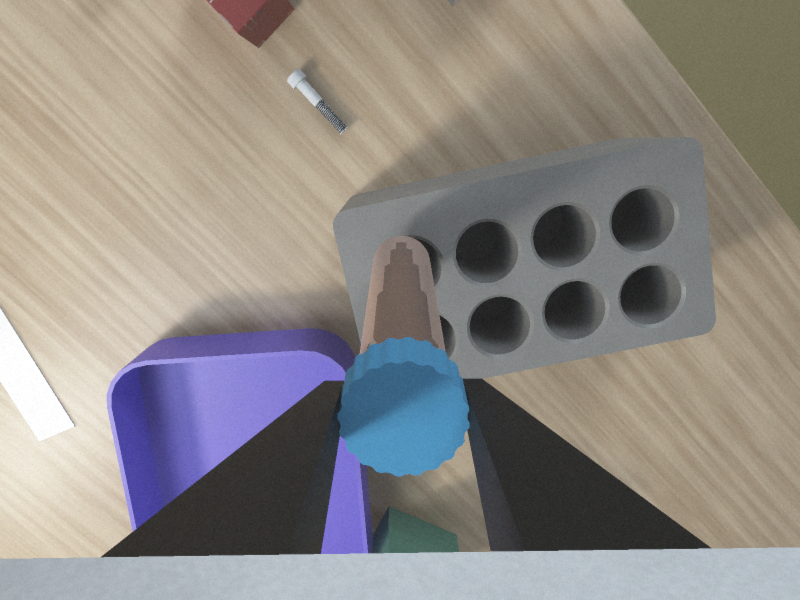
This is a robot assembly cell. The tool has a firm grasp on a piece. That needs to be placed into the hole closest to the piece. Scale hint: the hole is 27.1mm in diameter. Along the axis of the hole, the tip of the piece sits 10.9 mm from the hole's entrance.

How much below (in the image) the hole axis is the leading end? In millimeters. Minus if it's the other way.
-5

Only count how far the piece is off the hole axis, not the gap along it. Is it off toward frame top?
Yes

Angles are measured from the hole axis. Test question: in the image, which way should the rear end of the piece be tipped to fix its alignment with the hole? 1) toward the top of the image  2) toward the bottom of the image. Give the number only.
1

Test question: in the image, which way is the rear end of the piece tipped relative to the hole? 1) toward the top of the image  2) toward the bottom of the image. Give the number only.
2
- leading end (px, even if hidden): x=401, y=262
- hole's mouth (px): x=410, y=269
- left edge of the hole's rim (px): x=379, y=269
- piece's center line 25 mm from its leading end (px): x=401, y=281
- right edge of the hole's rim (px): x=441, y=269
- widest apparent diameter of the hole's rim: 62 px
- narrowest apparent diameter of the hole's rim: 61 px
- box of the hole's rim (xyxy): [379, 238, 441, 299]
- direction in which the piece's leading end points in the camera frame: [0.00, -0.34, 0.94]
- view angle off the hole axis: 12 deg
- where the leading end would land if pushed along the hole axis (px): x=401, y=257
